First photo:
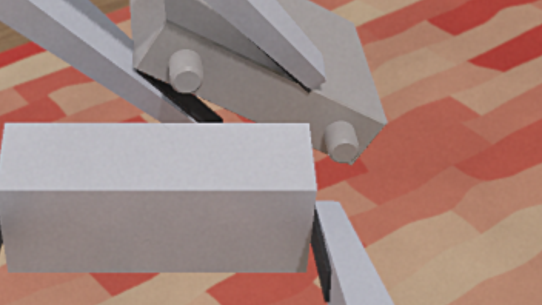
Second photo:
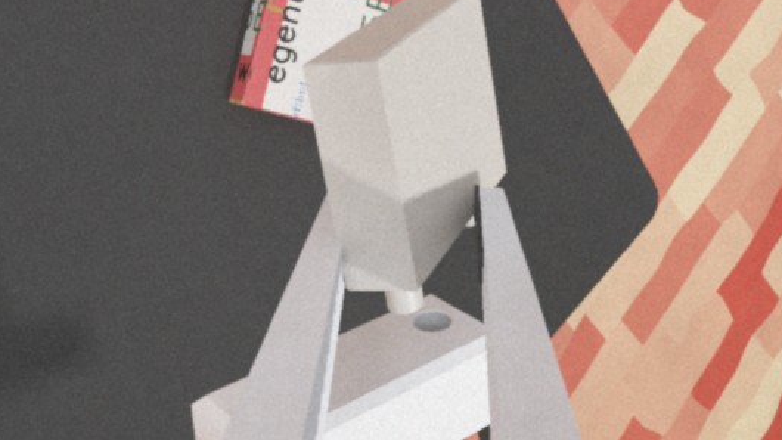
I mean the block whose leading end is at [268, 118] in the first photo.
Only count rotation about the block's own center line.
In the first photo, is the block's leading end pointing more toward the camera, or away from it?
toward
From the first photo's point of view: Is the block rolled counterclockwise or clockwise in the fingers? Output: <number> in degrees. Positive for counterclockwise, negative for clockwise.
19
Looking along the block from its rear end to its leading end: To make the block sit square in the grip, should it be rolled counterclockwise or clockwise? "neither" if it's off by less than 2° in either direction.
counterclockwise
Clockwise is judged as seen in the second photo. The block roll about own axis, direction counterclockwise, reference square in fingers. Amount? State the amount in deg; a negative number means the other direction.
-19
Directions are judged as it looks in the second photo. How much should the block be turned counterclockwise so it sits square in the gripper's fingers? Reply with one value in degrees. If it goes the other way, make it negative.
19
